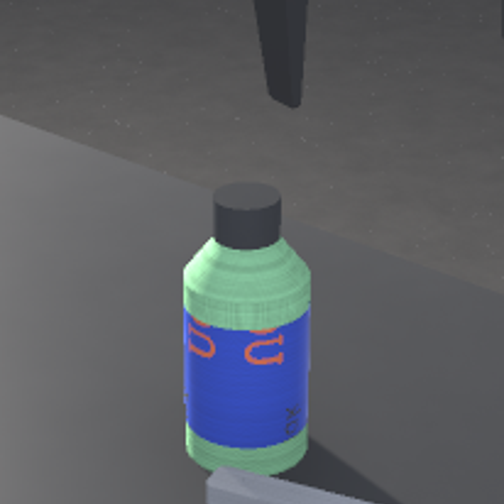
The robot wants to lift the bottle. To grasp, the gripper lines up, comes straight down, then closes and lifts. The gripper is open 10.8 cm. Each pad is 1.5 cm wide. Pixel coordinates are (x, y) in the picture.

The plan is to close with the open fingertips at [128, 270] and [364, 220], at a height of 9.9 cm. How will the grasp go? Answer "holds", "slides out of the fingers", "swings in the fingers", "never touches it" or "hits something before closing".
holds
